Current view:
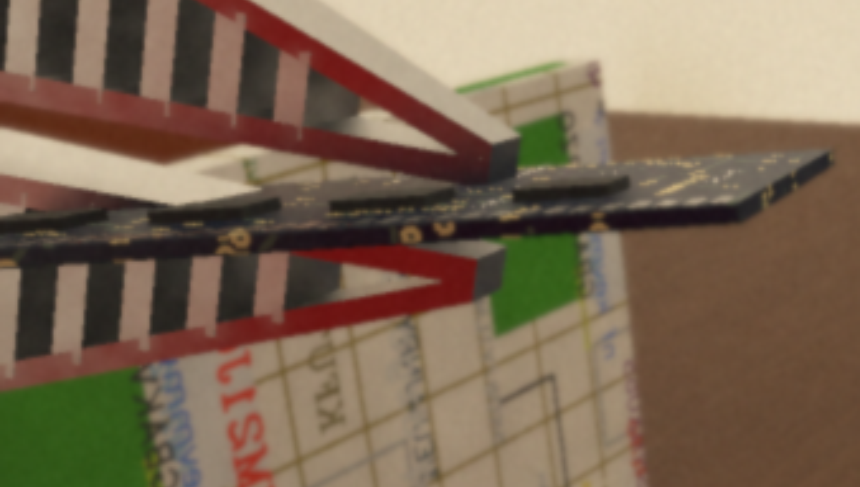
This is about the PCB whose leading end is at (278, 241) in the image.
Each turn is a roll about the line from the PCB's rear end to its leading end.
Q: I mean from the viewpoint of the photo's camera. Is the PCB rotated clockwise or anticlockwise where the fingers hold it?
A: Anticlockwise
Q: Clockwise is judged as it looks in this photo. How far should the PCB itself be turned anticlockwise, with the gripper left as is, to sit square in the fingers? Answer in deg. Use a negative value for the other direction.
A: -14.8
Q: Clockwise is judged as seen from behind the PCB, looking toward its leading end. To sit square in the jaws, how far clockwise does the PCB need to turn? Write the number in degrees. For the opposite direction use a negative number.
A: -14.8
